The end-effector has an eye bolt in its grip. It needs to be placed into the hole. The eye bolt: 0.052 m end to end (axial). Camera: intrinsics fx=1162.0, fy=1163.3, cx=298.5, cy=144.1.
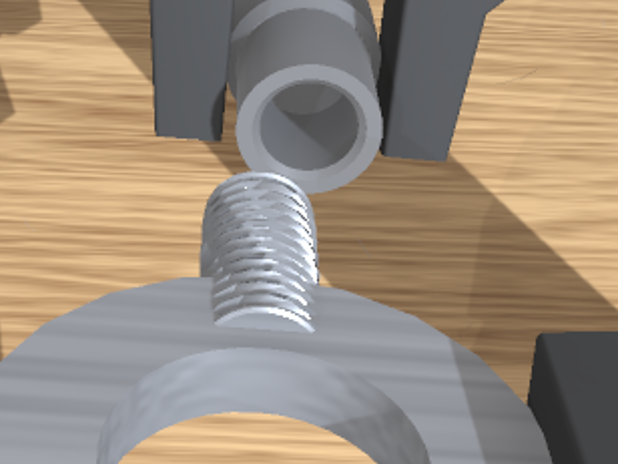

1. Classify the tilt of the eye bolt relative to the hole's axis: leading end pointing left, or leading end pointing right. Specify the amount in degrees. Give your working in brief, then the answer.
Leading end at (258, 215)
30 mm back along its center line: (261, 461)
If it were straight, that would be at (261, 461)
The difference has a component of 0.0 px right
At about 15.12 px/mm, that's 0.0 / 15.12 = 0.0 mm
Its rear end leans asin(0.0 / 30) = 0° that way
Answer: 0°
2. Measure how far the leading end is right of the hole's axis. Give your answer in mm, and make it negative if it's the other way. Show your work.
Leading end at (258, 215), hole at (309, 131)
Gap along the axis ≈ 20.8 mm
Pushed straight in, it lands at (257, 107)
Its miss has a component of 50.8 px left
Scale that way ≈ 9.52 px/mm
Offset = 50.8 / 9.52 = 5.3 mm
Answer: -5.3
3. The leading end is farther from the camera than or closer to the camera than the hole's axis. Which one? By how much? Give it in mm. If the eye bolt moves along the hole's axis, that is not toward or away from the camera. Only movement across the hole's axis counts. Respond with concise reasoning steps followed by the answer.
Leading end at (258, 215), hole at (309, 131)
Gap along the axis ≈ 20.8 mm
Pushed straight in, it lands at (257, 107)
Its miss has a component of 26.2 px closer to the camera
Scale that way ≈ 8.42 px/mm
Offset = 26.2 / 8.42 = 3.1 mm
Answer: 3.1 mm closer
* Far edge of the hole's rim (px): (311, 174)
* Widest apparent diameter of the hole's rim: 100 px
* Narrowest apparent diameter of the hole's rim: 87 px
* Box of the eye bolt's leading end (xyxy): [204, 169, 312, 260]
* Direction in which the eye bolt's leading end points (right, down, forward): [-0.04, -0.49, 0.87]
